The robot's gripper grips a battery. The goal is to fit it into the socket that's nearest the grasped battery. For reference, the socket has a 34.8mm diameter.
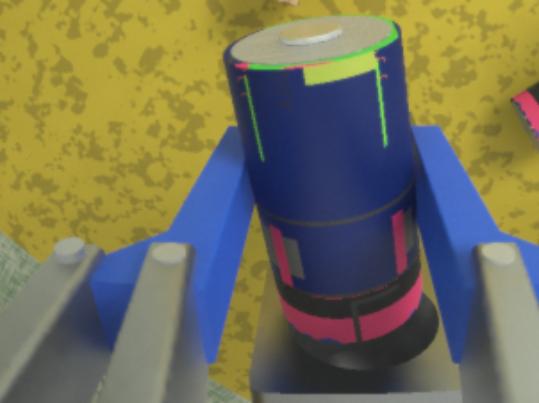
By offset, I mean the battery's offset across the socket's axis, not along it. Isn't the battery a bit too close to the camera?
No
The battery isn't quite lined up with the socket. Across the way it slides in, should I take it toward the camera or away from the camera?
toward
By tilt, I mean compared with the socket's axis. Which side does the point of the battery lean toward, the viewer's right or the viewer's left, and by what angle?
The viewer's right, 8°
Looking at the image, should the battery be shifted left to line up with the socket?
No
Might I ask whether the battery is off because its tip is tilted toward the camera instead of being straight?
No
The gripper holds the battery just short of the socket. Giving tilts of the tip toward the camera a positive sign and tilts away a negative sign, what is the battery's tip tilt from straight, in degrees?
-4°
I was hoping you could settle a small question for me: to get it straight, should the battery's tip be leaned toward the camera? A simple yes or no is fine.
Yes
